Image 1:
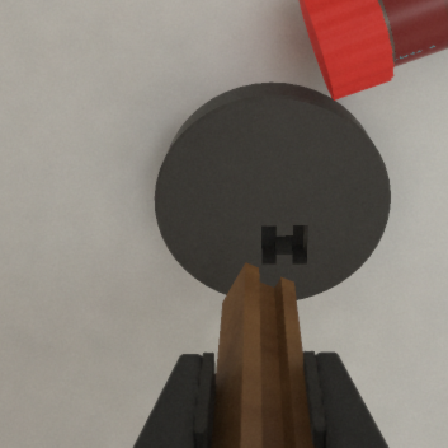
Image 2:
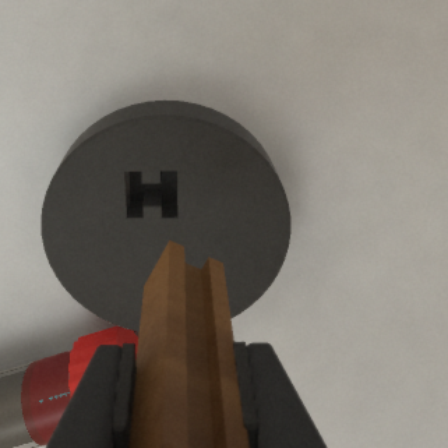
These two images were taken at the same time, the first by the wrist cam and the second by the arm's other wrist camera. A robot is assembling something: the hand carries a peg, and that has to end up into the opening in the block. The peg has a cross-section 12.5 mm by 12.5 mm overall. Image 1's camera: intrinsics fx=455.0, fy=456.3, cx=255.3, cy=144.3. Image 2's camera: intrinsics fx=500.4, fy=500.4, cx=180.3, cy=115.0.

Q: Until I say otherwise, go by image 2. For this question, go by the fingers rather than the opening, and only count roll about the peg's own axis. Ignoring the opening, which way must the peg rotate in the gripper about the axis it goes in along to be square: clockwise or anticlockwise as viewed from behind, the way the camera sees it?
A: anticlockwise

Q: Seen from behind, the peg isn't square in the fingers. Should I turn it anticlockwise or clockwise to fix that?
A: anticlockwise

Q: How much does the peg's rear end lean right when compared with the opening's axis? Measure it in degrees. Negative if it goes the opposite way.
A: 0.0

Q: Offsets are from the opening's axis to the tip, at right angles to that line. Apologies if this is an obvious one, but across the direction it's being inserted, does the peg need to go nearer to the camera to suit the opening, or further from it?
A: nearer

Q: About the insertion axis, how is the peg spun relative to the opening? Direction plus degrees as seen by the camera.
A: CW 27.0°

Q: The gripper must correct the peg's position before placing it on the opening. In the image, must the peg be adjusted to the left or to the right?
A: To the left

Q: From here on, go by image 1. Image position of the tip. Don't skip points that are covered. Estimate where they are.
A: [258, 290]

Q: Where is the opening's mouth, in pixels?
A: [284, 245]

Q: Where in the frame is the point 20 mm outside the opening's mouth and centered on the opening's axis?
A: [289, 292]

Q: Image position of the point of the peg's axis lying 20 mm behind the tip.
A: [258, 359]

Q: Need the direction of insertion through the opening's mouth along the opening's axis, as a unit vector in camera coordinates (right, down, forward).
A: [0.00, -0.38, 0.93]

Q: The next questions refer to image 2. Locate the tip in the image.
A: [183, 272]

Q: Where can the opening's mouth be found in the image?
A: [151, 195]

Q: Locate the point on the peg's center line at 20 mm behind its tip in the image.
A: [184, 342]

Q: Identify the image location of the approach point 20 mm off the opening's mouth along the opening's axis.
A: [147, 237]

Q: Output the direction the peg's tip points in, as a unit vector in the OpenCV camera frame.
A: [0.00, -0.31, 0.95]

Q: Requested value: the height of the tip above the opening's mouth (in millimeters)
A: 26

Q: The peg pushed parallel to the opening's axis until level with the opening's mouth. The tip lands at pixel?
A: [182, 213]

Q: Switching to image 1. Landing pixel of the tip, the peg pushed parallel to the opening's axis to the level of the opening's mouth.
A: [257, 230]
